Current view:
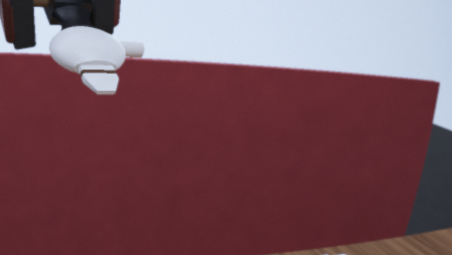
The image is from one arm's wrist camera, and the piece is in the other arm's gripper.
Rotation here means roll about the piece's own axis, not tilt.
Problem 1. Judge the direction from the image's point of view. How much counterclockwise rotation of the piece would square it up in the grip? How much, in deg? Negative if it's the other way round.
13.0
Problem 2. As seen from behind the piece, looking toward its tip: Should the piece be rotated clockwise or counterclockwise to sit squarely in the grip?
Clockwise
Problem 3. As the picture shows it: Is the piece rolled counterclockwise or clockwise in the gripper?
Clockwise
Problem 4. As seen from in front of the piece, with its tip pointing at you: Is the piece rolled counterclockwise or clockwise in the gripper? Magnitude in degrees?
Clockwise, 13.0 degrees
